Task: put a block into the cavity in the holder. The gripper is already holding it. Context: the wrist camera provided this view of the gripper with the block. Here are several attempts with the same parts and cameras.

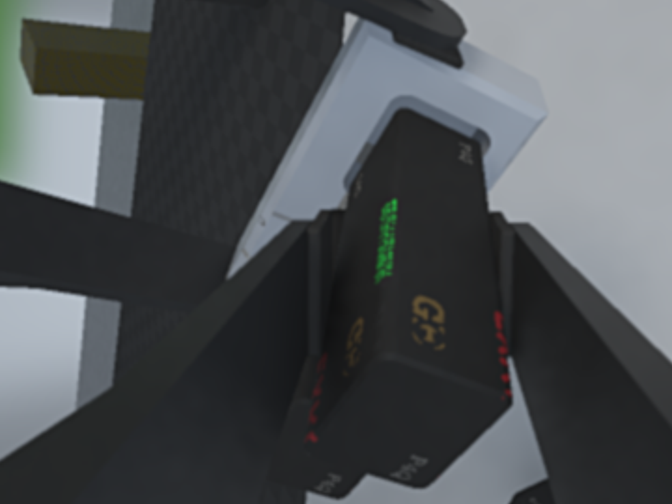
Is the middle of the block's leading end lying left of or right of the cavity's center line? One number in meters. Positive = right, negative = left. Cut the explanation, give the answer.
0.000

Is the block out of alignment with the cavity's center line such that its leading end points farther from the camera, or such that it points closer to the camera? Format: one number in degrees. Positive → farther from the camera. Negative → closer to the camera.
0

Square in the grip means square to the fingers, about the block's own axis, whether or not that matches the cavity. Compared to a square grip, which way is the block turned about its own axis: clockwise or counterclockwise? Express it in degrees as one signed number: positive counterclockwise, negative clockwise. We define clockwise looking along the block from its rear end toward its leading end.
-28

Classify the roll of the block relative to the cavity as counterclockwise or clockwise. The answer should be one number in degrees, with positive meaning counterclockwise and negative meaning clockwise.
0
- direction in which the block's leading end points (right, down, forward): [0.00, -0.55, 0.84]
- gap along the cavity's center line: 0.000 m

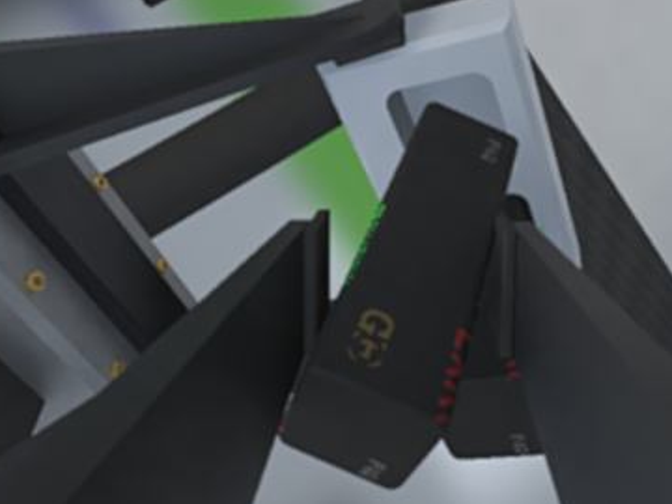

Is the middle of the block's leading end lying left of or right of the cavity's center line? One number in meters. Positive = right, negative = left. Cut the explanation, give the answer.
0.001

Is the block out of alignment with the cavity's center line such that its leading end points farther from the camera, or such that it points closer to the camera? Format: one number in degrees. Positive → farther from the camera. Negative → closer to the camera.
-4

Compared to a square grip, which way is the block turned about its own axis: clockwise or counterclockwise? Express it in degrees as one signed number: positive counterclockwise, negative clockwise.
-17

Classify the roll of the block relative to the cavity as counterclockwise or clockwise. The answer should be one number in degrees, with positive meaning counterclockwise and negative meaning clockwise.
-37
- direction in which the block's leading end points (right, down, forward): [0.26, -0.60, 0.75]
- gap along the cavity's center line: 0.008 m

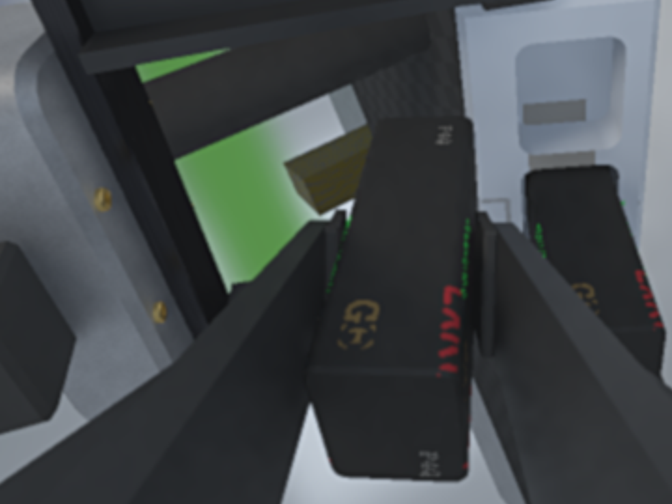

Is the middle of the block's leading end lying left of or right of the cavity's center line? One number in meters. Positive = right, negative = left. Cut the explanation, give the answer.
-0.032

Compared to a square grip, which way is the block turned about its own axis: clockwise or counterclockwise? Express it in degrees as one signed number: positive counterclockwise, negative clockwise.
7

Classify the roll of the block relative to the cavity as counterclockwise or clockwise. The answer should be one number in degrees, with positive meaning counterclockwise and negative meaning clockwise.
-2
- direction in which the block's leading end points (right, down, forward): [0.09, -0.55, 0.83]
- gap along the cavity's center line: 0.015 m

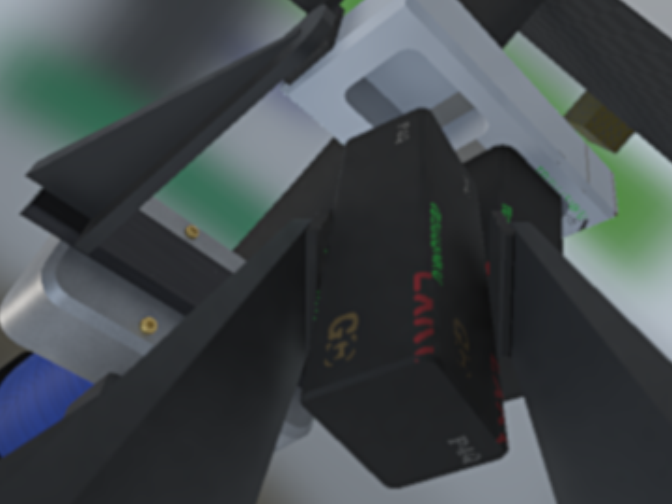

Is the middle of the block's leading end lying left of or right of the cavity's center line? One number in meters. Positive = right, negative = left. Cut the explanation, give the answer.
0.002

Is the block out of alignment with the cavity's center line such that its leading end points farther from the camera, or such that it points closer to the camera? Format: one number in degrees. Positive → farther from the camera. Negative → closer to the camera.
10

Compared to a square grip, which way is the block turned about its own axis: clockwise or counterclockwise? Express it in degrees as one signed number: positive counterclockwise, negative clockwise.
29

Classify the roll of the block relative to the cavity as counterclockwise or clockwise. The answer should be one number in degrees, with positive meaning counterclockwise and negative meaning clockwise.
-14
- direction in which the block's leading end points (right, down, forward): [-0.01, -0.55, 0.84]
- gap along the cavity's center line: 0.017 m
